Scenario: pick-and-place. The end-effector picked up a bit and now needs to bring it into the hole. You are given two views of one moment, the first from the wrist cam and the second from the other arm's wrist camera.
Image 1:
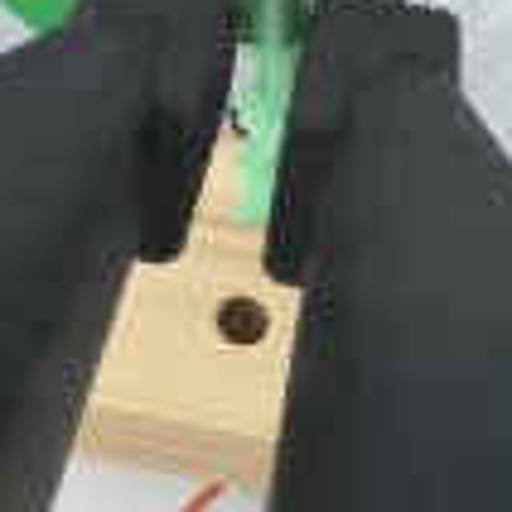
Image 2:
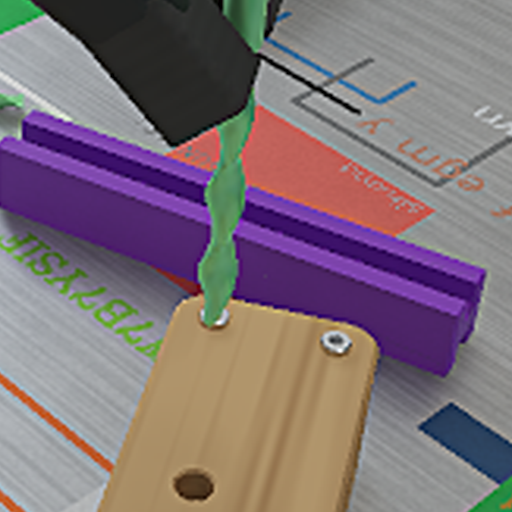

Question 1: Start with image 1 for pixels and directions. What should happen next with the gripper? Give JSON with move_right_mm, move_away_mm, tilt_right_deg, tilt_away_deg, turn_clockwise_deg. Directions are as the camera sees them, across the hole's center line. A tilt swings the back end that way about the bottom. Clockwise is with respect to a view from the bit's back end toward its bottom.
{"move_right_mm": -0.1, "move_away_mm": 0.0, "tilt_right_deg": 0, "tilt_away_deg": 0, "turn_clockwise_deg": 0}
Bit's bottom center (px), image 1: (254, 215)
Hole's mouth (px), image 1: (243, 319)
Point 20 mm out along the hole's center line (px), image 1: (251, 244)
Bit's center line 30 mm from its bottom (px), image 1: (271, 51)
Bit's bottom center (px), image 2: (212, 313)
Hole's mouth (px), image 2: (194, 484)
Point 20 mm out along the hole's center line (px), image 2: (207, 359)
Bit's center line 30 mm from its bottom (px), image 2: (236, 80)
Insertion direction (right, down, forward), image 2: [-0.04, 0.79, 0.61]
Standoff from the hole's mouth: 26.7 mm
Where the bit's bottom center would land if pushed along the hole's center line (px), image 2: (194, 485)
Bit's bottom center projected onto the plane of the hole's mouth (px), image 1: (244, 319)
